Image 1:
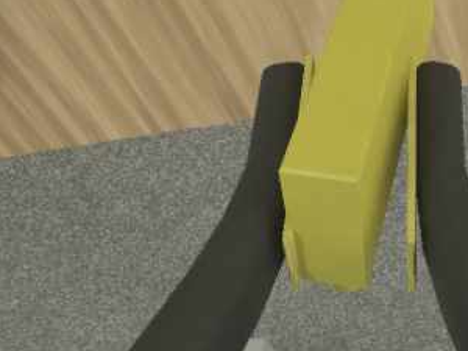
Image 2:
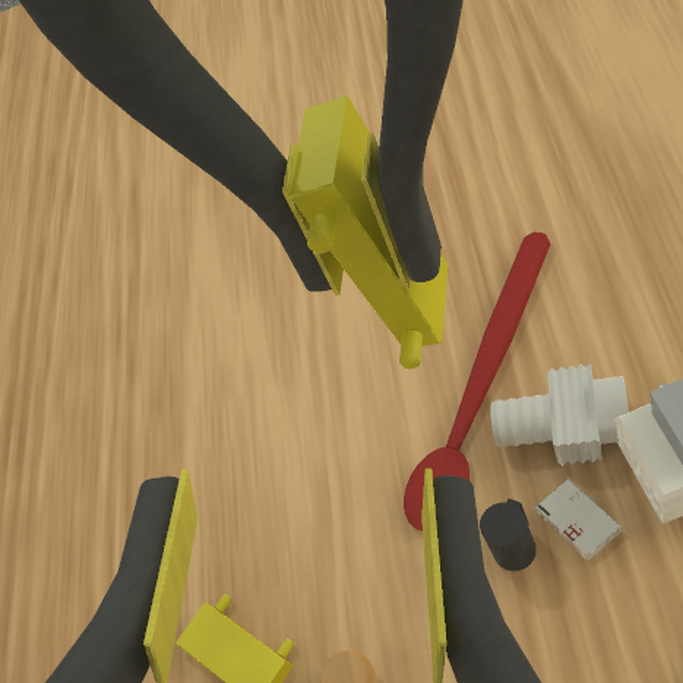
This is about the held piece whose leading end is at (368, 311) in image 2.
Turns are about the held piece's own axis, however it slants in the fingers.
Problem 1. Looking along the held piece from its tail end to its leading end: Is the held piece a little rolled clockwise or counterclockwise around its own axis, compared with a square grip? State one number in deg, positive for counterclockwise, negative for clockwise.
-10
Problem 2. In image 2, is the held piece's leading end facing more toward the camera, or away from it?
Toward
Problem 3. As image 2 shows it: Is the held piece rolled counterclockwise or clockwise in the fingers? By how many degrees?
10° counterclockwise
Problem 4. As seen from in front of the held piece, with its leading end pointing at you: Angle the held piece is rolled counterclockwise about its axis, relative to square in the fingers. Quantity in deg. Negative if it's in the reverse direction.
10
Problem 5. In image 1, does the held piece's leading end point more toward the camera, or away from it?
Away
